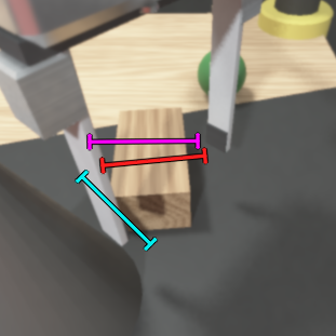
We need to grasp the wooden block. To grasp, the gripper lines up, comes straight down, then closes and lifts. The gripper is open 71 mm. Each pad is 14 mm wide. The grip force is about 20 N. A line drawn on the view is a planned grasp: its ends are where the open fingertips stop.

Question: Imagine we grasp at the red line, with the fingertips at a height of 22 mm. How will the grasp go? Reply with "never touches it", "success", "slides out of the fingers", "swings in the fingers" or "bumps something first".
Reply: success
